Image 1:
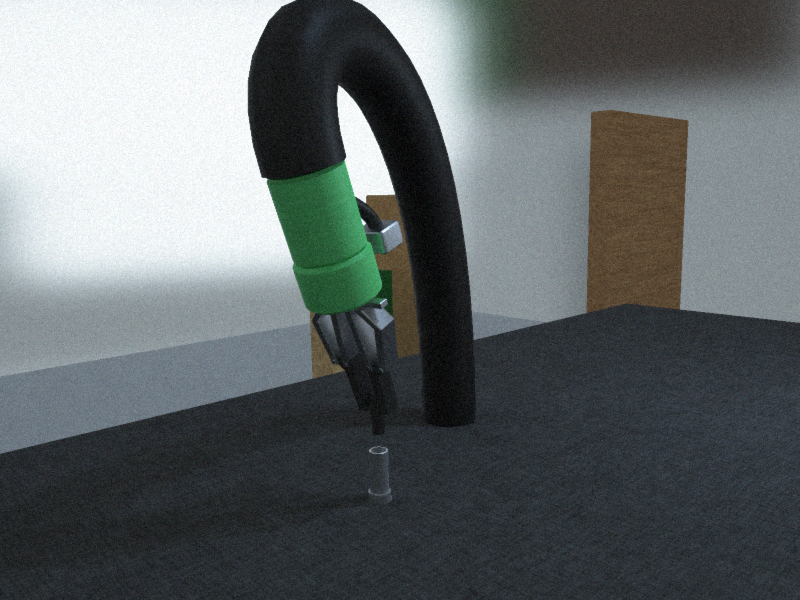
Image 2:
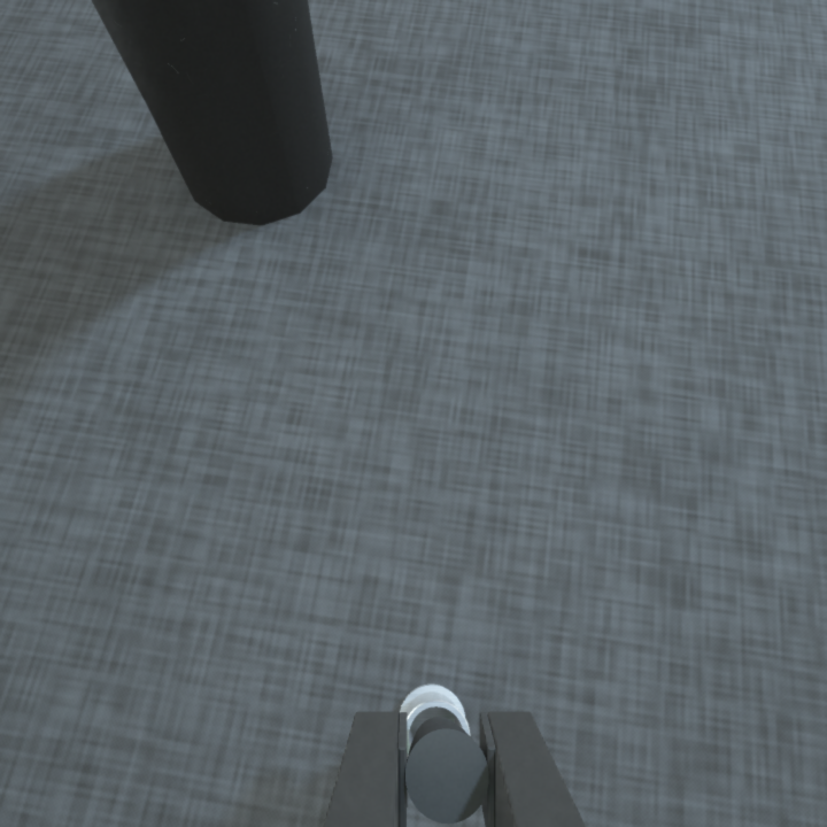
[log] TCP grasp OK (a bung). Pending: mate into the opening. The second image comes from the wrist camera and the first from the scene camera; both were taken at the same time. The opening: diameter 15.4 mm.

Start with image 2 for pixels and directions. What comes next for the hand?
It's lined up and straight, so push it straight in.
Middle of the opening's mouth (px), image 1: (378, 450)
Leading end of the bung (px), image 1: (378, 432)
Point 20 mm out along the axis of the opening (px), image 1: (378, 430)
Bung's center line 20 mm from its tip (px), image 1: (377, 413)
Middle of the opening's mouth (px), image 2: (436, 736)
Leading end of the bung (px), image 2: (438, 745)
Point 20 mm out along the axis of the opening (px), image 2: (439, 746)
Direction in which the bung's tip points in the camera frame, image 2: [0.00, 0.35, 0.94]
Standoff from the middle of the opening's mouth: 18 mm
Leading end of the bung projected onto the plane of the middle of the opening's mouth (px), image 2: (436, 736)
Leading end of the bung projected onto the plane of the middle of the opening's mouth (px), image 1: (378, 450)
